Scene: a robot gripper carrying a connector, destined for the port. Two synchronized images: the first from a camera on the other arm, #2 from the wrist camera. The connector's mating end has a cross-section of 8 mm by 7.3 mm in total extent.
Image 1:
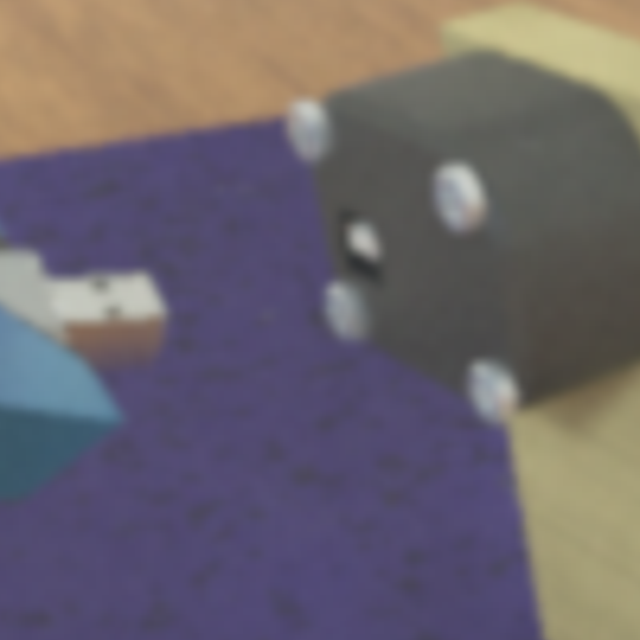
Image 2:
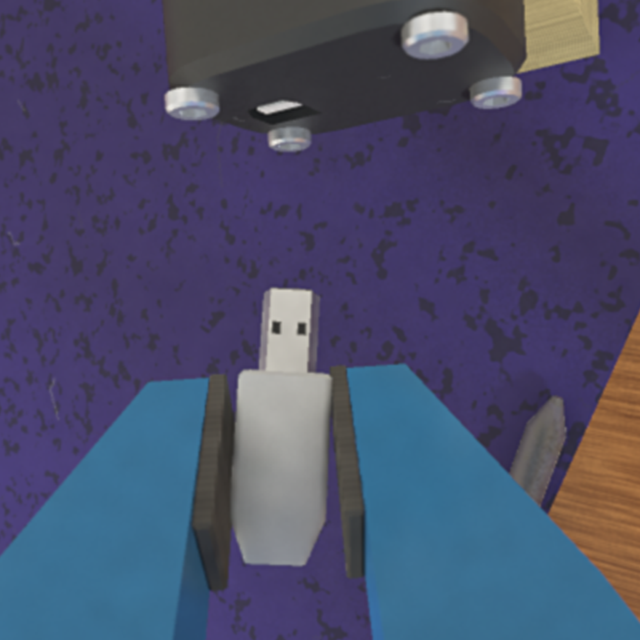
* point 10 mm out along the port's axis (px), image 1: [280, 272]
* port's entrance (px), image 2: [281, 112]
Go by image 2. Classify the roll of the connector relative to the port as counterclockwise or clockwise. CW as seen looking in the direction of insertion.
clockwise
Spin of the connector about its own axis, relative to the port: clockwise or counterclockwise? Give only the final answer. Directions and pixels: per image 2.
clockwise
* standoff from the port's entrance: 25.7 mm
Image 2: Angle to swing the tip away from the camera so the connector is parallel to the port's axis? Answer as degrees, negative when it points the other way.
-12
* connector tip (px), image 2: [292, 294]
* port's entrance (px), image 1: [358, 246]
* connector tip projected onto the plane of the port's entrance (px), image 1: [357, 248]
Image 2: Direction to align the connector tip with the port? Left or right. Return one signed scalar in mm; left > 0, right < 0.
-0.2
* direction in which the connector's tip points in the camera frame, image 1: [0.75, -0.14, 0.64]
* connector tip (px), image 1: [149, 317]
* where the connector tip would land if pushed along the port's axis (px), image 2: [279, 114]
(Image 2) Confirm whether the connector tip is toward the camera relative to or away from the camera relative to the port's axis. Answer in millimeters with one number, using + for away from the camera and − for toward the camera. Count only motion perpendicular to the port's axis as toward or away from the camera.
+0.7
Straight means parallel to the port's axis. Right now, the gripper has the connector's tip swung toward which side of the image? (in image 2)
Right
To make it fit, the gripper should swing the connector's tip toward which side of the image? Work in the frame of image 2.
Left
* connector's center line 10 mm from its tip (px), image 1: [59, 324]
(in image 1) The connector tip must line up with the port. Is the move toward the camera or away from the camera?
toward
